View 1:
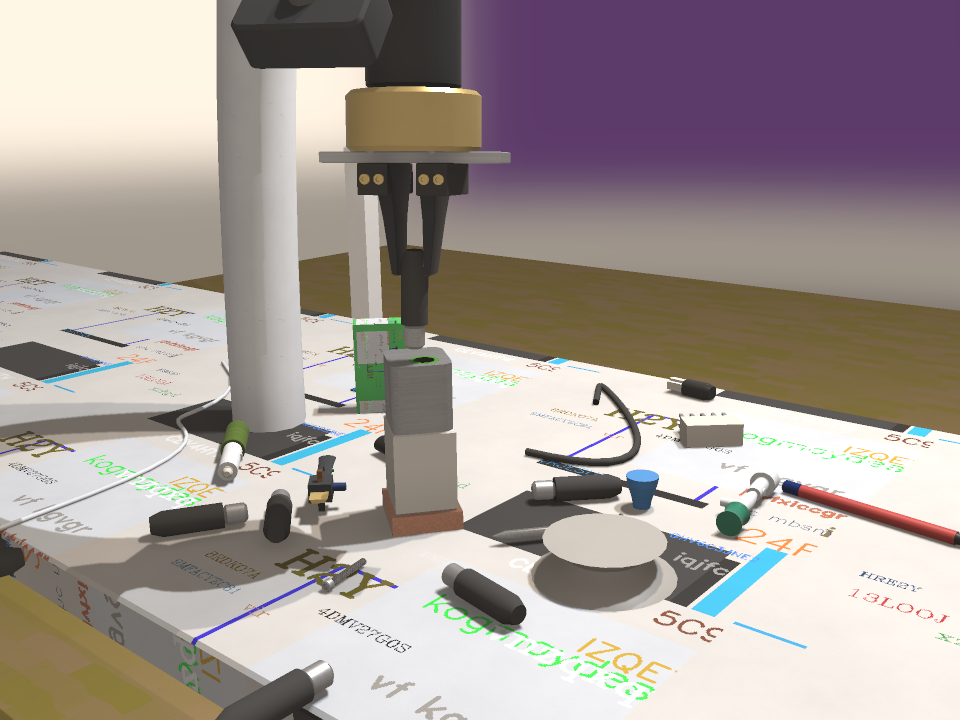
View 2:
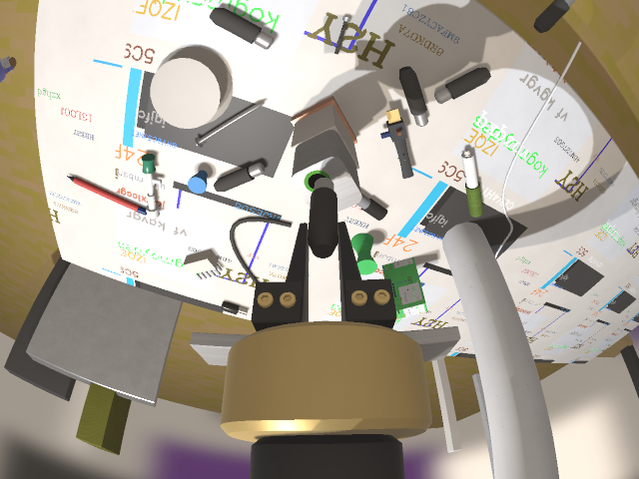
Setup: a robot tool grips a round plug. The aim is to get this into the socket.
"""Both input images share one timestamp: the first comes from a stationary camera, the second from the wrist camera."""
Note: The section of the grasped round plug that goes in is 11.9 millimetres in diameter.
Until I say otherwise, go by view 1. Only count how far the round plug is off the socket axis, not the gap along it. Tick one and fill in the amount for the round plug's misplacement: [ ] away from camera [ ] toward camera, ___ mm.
Toward camera, 2.2 mm
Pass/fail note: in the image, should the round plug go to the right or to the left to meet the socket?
To the right
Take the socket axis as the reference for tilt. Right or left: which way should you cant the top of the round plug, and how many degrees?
Left, 2 degrees
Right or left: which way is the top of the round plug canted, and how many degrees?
Right, 2 degrees
